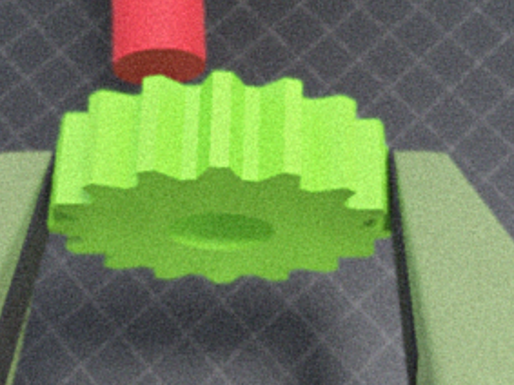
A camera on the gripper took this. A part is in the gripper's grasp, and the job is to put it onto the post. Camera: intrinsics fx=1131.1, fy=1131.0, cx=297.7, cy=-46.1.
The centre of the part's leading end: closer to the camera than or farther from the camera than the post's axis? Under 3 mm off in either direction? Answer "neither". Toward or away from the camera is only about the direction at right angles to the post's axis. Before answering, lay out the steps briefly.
Leading end at [223, 146], post at [159, 67]
Gap along the axis ≈ 10.8 mm
Pushed straight on, it lands at [219, 70]
Its miss has a component of 6.1 px farther from the camera
Scale that way ≈ 3.03 px/mm
Offset = 6.1 / 3.03 = 2.0 mm
So: neither

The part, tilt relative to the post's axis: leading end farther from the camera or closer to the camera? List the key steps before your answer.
If it were straight, the part would be seen about 70° from end-on
It's seen about 67° from end-on
Its tail end leans 70 - 67 = 3° closer to the camera, so its leading end points farther from the camera
So: farther

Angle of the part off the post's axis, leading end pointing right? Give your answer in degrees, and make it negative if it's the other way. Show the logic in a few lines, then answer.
Leading end at [223, 146]
10 mm back along its center line: [221, 219]
If it were straight, that would be at [227, 220]
The difference has a component of 6.7 px left
At about 7.9 px/mm, that's 6.7 / 7.9 = 0.8 mm
Its tail end leans asin(0.8 / 10) = 5° that way, so its leading end points right
So: +5
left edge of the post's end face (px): [113, 69]
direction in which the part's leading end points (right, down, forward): [0.00, -0.84, 0.54]
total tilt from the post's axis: 6 degrees
